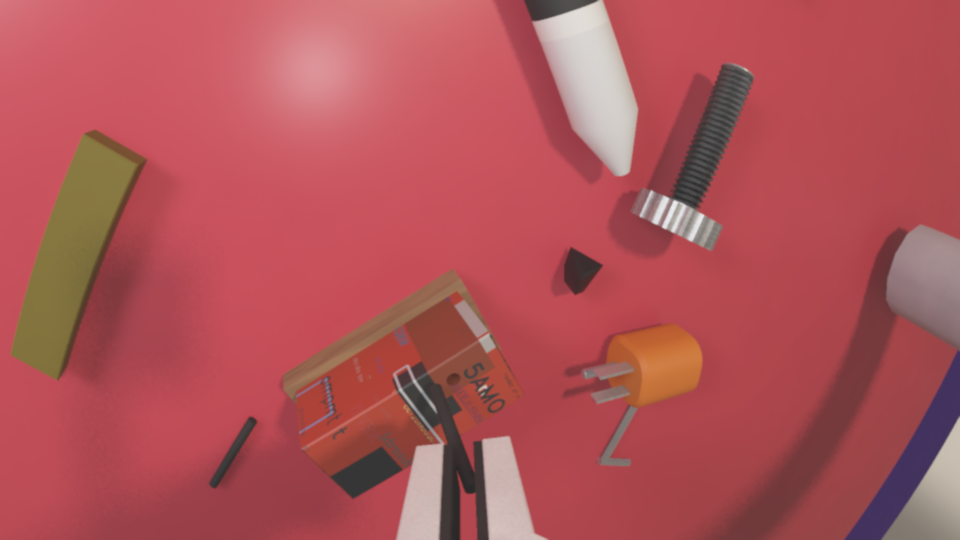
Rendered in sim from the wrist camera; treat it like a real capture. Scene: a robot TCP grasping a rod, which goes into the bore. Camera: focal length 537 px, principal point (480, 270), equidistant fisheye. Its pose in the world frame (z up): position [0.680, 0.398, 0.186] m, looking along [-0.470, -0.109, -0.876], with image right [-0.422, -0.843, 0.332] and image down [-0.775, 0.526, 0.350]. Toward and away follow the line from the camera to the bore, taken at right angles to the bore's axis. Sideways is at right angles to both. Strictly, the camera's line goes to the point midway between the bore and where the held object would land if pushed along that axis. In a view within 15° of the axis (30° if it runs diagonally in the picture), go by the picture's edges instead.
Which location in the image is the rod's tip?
(435, 388)
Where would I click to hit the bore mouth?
(453, 379)
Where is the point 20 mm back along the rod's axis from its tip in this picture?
(450, 431)
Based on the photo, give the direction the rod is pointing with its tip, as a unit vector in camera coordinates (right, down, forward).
[-0.28, -0.44, 0.85]
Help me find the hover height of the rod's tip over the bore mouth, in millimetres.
3.7 mm
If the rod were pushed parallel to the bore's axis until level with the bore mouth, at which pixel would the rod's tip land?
(432, 382)
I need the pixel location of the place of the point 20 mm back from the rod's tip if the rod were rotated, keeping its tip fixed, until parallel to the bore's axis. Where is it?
(454, 426)
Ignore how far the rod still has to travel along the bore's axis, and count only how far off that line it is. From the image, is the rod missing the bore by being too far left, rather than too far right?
Yes
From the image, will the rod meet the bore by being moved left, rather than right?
No
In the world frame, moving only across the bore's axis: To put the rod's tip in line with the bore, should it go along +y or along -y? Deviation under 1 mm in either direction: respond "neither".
-y
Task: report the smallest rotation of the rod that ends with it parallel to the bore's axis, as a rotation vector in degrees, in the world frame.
[5, 4, 0]
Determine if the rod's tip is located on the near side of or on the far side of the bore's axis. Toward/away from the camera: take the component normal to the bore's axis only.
Near side
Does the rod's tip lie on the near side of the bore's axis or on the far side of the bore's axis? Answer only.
Near side
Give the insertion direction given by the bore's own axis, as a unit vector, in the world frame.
[0.00, 0.00, -1.00]
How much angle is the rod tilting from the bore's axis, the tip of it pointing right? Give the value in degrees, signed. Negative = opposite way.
5
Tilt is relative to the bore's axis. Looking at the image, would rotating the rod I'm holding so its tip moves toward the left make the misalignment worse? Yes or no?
No
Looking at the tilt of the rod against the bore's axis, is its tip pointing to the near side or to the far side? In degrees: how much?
Near side, 4°
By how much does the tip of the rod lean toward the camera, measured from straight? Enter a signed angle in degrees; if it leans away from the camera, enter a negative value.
4°
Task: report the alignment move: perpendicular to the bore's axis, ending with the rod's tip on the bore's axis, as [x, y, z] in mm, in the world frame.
[-3.4, -6.1, 0.0]
